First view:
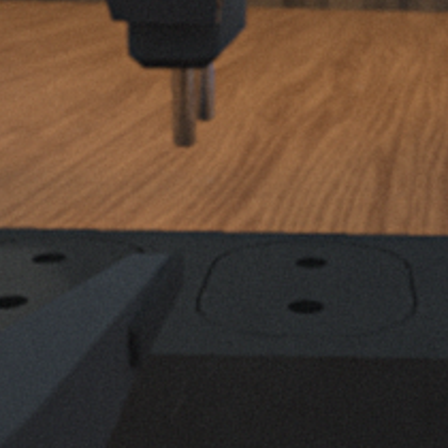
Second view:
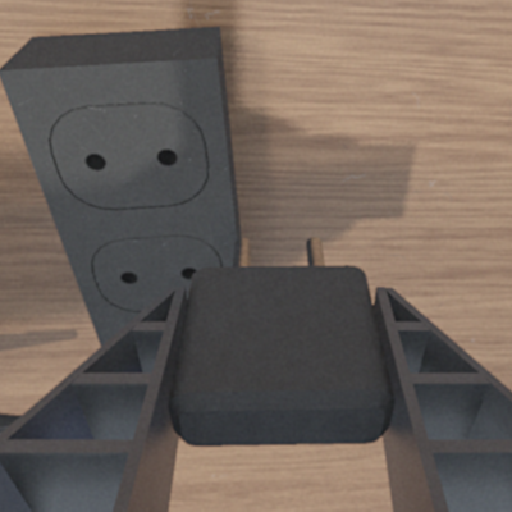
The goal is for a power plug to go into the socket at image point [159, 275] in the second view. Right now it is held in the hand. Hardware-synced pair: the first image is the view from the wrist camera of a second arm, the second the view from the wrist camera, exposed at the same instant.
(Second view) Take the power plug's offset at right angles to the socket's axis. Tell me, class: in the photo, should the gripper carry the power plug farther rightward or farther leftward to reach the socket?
It should carry it farther leftward.
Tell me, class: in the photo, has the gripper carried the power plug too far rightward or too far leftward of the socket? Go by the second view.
It has carried it too far rightward.
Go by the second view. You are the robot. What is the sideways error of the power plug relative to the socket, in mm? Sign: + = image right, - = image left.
+33.7 mm
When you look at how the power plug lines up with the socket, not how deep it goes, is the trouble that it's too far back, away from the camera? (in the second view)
No
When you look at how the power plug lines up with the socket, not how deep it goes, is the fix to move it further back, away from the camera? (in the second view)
Yes
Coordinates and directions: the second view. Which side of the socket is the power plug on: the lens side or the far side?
the lens side
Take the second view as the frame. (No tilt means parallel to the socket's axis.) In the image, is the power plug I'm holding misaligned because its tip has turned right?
Yes
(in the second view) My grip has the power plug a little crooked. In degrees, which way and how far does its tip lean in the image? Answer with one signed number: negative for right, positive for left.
-3°
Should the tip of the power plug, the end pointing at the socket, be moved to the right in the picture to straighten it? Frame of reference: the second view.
No
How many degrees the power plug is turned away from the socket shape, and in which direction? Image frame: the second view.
2° clockwise
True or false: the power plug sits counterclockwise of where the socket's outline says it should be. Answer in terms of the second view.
False.
